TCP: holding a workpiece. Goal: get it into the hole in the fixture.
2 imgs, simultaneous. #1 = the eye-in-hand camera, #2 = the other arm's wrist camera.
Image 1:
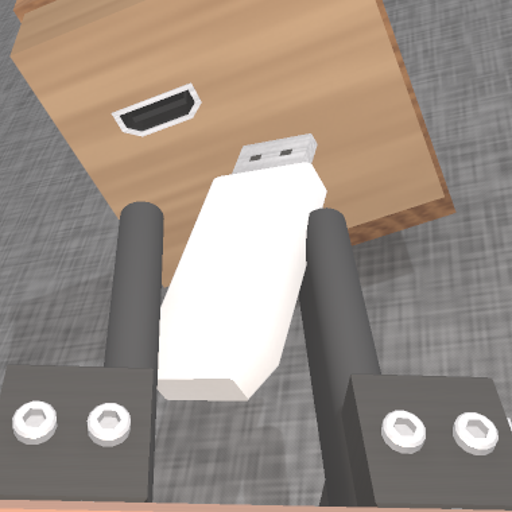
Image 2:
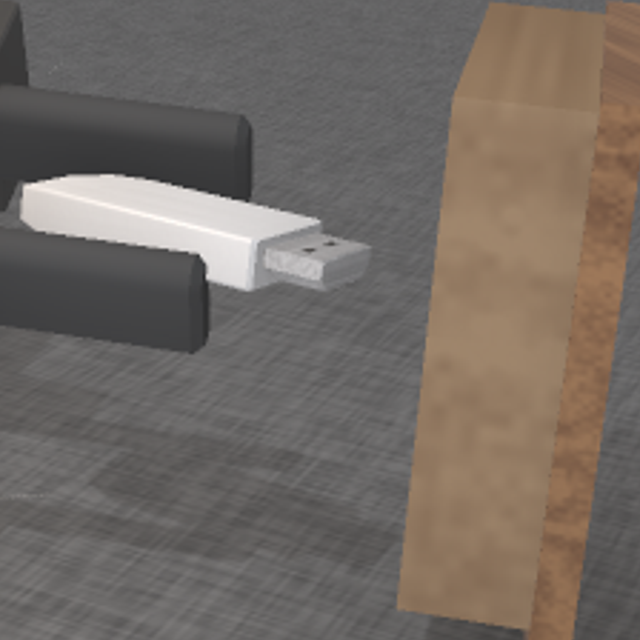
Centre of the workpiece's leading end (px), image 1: (281, 147)
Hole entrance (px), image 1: (159, 112)
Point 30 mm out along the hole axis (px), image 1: (153, 215)
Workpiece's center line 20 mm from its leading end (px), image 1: (253, 230)
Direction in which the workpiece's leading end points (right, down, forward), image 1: [0.30, -0.66, 0.69]
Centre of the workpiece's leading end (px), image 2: (346, 269)
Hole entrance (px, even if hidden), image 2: (462, 183)
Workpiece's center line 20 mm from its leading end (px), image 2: (220, 238)
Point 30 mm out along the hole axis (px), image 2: (256, 158)
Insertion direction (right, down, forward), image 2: [0.98, 0.13, -0.17]
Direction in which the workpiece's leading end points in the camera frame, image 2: [0.85, 0.21, -0.49]
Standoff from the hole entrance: 13 mm
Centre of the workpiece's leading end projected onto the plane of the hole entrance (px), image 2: (443, 282)
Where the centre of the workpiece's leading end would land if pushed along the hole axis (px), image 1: (275, 107)
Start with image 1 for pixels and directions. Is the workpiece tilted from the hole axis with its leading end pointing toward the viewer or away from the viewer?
Toward
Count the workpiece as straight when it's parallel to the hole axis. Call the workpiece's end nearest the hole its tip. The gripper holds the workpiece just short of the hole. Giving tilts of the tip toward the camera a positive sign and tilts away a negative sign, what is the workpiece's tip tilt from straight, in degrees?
+8°
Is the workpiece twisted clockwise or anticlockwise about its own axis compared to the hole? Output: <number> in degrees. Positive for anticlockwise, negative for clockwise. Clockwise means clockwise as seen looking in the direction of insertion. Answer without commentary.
5
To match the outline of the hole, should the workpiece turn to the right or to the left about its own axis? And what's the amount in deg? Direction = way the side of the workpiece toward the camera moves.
5° right
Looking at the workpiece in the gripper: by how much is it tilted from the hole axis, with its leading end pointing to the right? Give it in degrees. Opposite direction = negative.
19
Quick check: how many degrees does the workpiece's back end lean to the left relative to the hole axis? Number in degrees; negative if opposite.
19
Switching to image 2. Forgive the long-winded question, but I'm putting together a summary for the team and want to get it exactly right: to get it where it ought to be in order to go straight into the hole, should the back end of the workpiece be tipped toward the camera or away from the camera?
Toward
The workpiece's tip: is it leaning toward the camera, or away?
toward
